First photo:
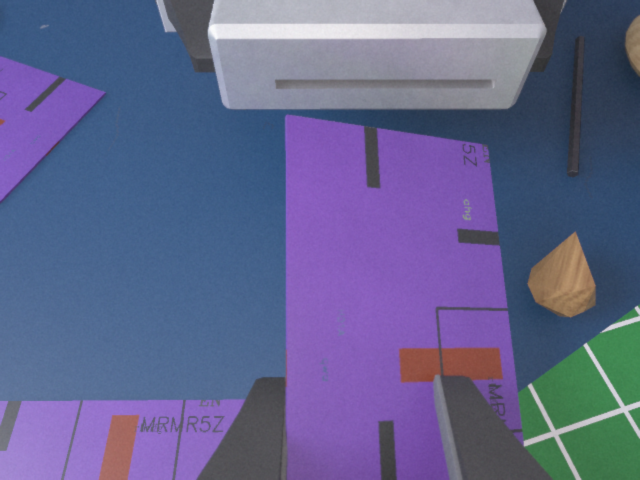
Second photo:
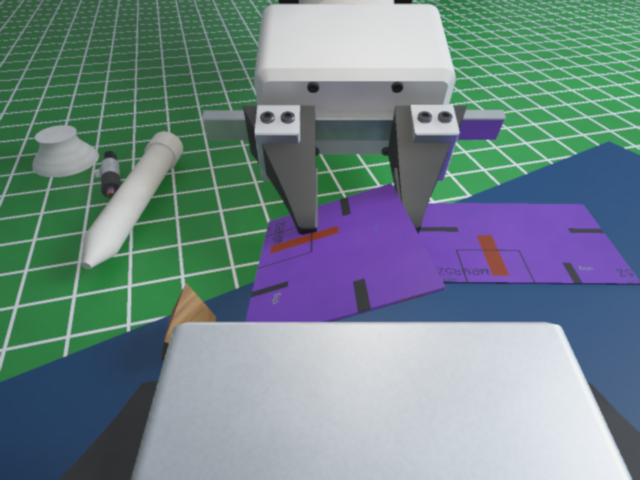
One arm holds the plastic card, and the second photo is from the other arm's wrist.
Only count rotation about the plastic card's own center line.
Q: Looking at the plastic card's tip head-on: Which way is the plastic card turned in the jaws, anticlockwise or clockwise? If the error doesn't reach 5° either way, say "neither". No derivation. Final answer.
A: anticlockwise

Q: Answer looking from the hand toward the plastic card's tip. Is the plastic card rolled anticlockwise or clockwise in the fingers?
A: clockwise
